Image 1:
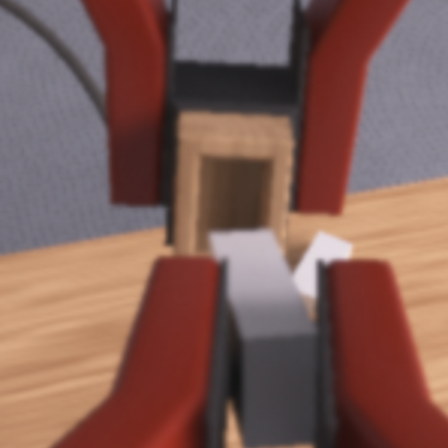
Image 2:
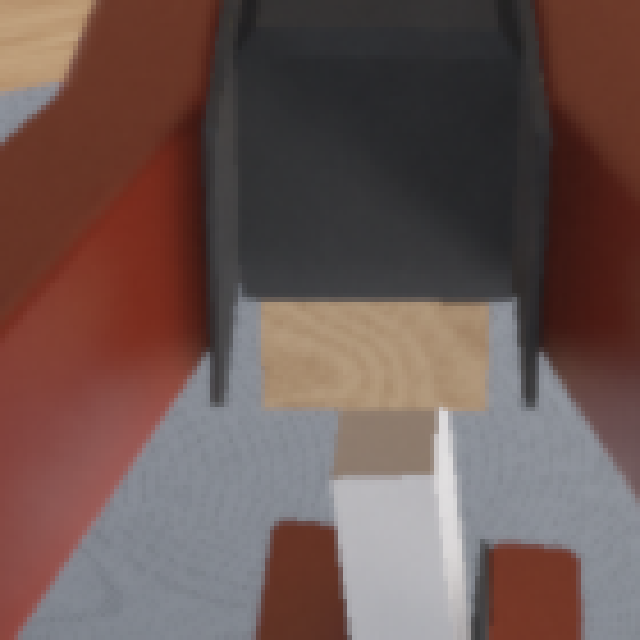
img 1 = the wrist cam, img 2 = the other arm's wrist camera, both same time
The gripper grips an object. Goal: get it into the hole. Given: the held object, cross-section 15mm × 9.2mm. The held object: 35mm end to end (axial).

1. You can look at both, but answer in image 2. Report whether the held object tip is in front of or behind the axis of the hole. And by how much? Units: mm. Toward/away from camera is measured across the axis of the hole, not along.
behind, 4.1 mm

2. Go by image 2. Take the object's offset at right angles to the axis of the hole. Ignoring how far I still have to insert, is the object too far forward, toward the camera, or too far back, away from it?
It's too far back.

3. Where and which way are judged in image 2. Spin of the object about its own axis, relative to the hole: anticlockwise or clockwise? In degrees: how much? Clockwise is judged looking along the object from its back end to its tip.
anticlockwise, 3°

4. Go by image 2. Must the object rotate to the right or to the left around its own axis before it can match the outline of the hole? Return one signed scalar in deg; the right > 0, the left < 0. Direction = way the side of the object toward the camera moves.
3

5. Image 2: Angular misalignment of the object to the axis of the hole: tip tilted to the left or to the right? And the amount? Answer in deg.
left, 6°

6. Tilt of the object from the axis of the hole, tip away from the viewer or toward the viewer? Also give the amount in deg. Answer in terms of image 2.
away, 5°
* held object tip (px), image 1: (240, 279)
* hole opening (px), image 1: (231, 208)
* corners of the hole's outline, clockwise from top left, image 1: (199, 158), (269, 161), (262, 257), (194, 254)
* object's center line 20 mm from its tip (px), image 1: (261, 338)
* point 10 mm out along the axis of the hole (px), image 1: (232, 235)
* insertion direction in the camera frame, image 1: [-0.05, -0.31, 0.95]
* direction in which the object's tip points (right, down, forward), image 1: [-0.16, -0.23, 0.96]
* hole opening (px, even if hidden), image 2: (375, 308)
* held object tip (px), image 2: (388, 417)
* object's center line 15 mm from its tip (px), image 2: (404, 554)
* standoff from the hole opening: 16.0 mm
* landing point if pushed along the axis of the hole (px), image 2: (390, 275)
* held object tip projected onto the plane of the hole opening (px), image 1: (237, 232)

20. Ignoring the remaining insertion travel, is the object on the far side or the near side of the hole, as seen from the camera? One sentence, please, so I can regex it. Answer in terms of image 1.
It is on the far side.

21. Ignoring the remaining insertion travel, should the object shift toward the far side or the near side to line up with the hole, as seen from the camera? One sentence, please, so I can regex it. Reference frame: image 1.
It should shift toward the near side.
